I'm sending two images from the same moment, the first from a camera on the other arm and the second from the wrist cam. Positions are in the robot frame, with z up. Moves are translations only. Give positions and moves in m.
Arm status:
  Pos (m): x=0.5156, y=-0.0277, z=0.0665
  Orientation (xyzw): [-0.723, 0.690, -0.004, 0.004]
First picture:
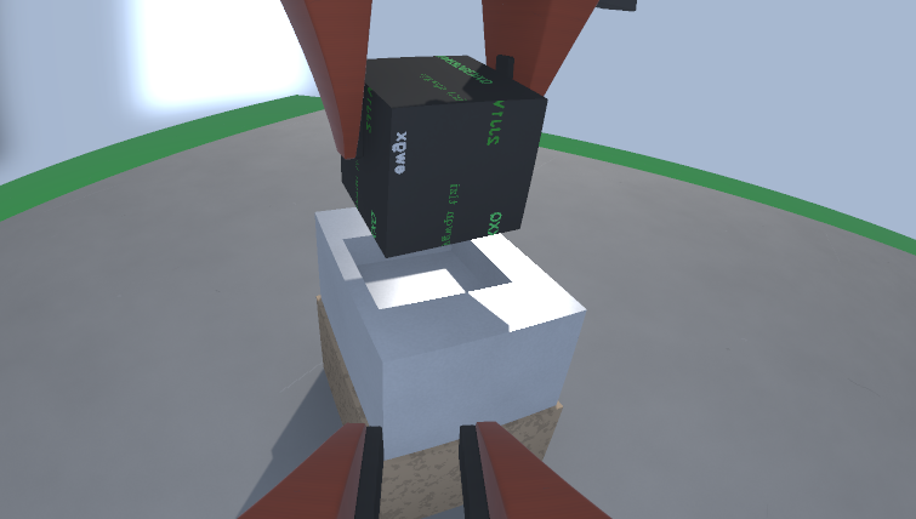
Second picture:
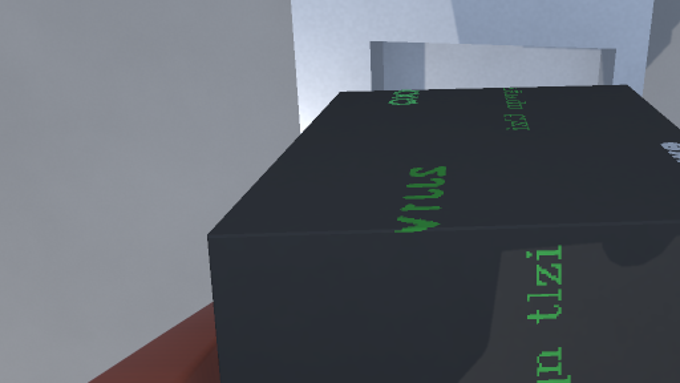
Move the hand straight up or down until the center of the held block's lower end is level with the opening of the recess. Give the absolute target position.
x=0.5156, y=-0.0277, z=0.0487
